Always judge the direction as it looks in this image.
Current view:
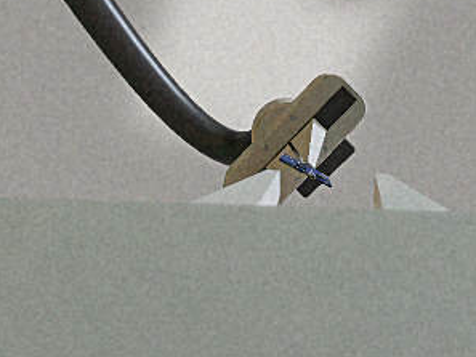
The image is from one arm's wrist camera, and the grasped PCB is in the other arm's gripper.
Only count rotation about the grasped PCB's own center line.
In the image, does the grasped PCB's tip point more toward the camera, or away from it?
Toward
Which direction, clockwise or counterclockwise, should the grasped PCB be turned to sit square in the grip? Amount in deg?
16 deg clockwise
